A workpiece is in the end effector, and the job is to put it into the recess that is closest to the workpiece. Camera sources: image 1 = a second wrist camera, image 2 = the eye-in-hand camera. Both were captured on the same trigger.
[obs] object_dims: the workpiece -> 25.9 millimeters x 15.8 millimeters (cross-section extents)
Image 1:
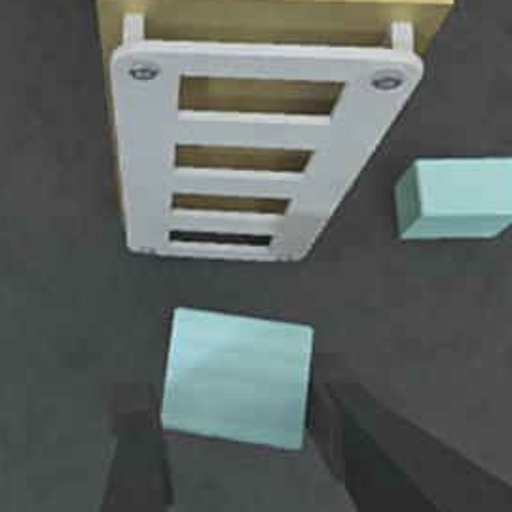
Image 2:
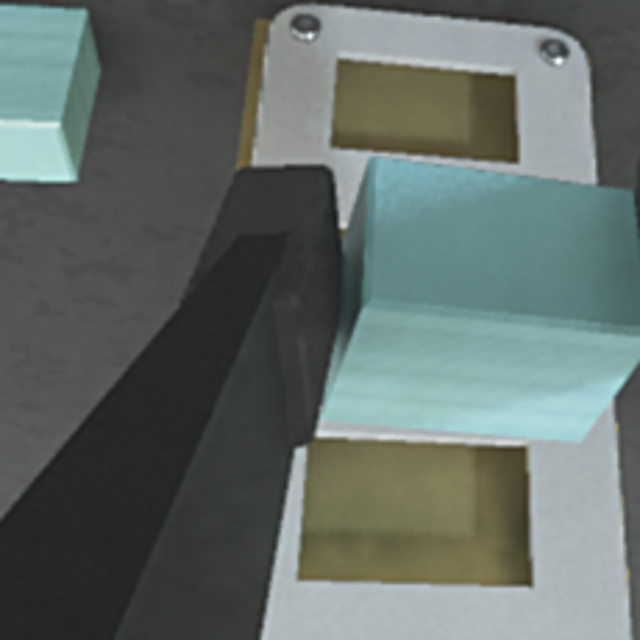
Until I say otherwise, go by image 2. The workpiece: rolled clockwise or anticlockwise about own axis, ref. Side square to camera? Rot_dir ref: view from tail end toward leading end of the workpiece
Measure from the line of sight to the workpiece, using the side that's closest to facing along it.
Anticlockwise
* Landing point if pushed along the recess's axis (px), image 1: (243,170)
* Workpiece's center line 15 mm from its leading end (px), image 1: (231,398)
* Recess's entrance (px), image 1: (241,162)
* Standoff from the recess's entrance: 32.1 mm
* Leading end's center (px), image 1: (240,322)
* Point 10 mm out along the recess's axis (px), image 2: (430,478)
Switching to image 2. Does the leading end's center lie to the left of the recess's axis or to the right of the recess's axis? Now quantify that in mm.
2.4 mm left
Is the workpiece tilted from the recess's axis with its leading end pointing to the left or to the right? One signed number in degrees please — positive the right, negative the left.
-3
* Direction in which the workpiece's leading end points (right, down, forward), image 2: [-0.27, 0.64, 0.72]
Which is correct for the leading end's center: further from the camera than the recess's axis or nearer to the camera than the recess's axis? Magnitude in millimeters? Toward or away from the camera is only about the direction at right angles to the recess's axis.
3.9 mm further
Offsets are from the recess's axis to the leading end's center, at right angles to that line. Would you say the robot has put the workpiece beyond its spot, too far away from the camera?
Yes
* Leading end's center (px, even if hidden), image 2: (451,360)
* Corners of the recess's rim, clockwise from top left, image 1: (174,143), (318,149), (303,180), (172,174)
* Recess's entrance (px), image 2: (418,507)
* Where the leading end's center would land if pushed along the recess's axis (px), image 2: (412,470)
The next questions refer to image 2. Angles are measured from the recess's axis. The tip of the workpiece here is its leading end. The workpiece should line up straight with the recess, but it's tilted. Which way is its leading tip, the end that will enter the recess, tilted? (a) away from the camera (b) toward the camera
b
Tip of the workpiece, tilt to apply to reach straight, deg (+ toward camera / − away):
-5°
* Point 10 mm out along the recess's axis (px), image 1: (240,209)
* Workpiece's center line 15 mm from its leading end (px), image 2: (489,285)
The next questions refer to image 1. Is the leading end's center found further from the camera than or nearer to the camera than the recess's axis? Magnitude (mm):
4.5 mm further
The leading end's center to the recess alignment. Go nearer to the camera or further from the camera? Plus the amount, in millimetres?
4.5 mm nearer
